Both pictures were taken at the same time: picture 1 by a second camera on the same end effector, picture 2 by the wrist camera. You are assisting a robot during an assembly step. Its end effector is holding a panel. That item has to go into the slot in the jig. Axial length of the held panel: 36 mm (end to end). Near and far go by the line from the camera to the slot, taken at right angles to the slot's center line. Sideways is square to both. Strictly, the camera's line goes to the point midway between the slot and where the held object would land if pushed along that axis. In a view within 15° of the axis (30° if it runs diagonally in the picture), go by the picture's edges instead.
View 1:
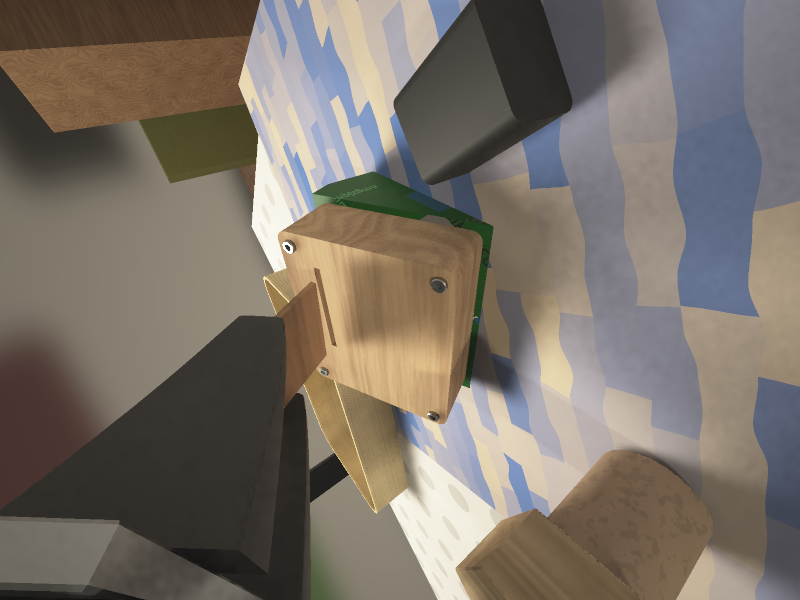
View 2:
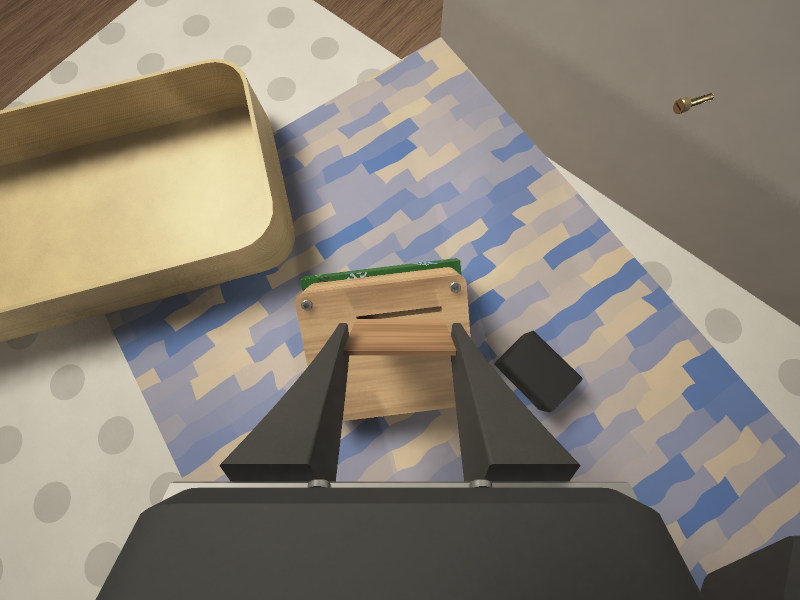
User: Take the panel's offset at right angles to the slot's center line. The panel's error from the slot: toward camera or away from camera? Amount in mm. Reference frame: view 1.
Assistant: Toward camera, 1 mm.
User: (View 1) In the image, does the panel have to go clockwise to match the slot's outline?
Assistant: No.
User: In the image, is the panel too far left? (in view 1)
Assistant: No
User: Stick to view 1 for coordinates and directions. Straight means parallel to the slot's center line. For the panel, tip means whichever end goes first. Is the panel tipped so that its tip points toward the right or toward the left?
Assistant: Its tip points toward the left.
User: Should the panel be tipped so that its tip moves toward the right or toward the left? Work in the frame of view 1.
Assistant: Its tip should move toward the right.
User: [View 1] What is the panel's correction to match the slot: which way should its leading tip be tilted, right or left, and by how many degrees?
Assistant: Right, 1.9 degrees
